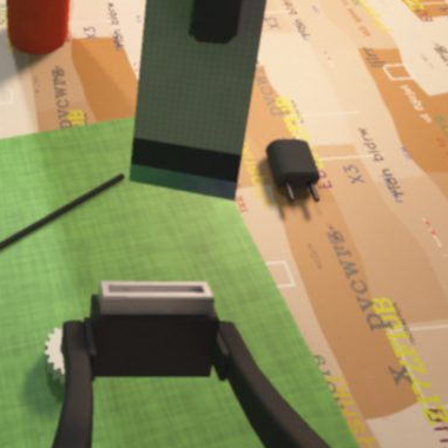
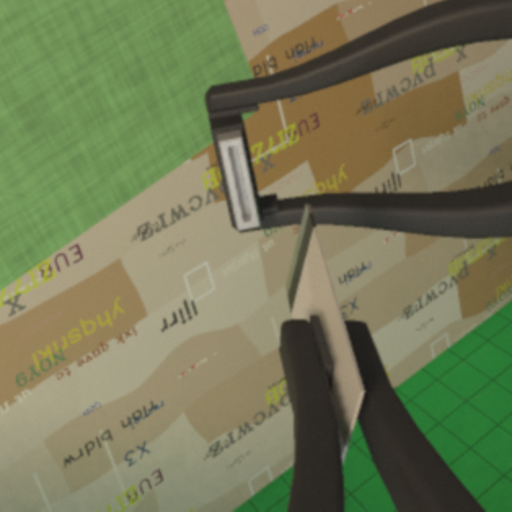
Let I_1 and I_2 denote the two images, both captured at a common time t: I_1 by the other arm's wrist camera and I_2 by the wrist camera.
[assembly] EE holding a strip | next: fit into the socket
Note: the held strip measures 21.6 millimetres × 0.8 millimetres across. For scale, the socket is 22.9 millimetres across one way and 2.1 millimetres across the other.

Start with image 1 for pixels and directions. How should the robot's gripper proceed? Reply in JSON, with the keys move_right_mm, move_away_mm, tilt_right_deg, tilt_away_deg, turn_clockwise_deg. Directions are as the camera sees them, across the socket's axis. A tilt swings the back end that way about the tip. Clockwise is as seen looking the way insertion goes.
{"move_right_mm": -2.6, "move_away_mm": 9.5, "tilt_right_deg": 0, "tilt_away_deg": -2, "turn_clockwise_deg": -22}
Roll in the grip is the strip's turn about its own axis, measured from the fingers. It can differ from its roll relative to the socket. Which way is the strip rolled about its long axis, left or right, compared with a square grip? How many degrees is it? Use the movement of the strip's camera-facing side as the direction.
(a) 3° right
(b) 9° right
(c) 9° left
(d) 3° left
c
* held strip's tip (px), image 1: (180,189)
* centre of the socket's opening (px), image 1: (156,288)
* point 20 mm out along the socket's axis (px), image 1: (164,218)
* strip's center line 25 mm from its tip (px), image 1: (195,73)
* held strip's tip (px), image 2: (297,245)
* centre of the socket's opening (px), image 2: (240,185)
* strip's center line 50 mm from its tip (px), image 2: (336,407)
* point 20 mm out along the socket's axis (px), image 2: (248,224)
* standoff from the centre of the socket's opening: 33 mm
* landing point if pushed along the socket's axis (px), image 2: (276,178)
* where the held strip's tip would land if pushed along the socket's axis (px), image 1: (164,317)
